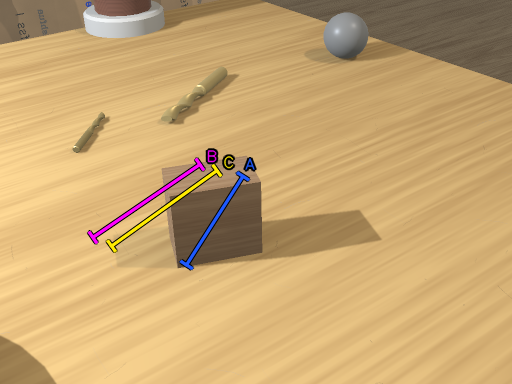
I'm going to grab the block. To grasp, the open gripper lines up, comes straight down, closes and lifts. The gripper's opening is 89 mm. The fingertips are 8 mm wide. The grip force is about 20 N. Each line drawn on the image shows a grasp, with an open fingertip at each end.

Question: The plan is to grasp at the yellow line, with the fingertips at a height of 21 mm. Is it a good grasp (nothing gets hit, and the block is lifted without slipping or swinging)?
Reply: No.
